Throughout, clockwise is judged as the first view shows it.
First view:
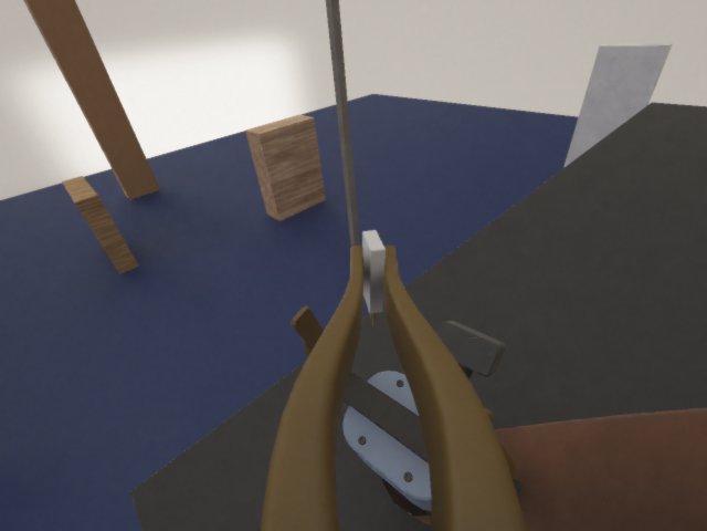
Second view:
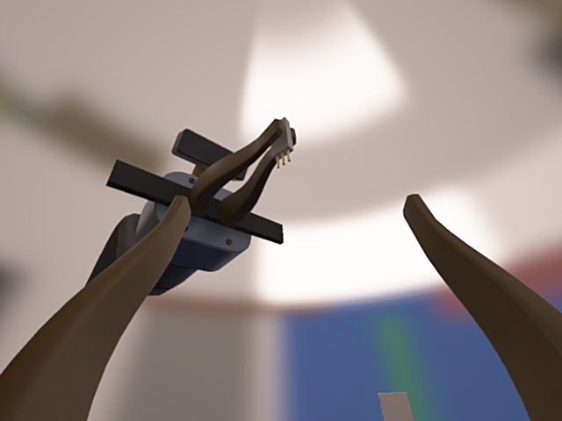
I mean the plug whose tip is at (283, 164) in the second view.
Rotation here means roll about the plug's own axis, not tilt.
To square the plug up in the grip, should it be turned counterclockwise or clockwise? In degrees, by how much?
12° clockwise
